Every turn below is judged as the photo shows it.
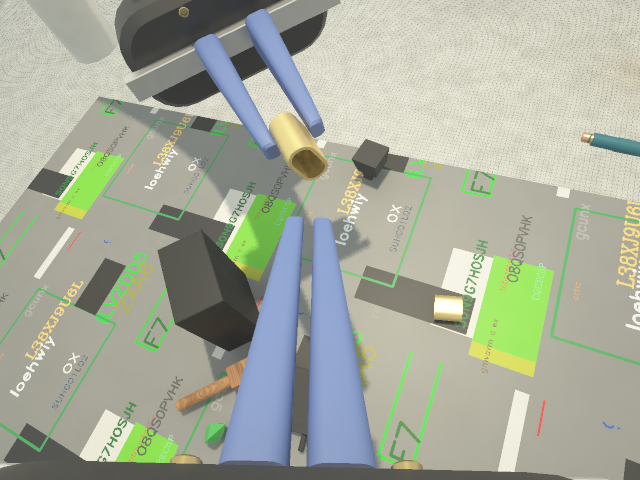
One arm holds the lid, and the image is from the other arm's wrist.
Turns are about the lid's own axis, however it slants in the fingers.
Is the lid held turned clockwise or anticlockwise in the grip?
anticlockwise
